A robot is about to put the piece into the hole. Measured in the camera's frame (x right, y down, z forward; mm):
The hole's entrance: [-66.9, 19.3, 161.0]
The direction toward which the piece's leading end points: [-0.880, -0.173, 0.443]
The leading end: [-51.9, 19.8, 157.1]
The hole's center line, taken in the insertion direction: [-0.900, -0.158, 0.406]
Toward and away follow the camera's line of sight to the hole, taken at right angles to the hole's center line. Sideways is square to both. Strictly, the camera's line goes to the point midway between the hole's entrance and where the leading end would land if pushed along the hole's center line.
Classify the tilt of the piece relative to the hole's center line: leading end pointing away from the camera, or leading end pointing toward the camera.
away
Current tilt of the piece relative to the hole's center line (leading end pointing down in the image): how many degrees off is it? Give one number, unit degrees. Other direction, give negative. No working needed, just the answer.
-2
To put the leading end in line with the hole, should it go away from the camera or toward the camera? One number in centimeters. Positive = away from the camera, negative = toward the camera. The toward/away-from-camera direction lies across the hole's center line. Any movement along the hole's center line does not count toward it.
-0.19
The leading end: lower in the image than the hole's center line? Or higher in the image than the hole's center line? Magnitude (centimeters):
higher, 0.27 cm
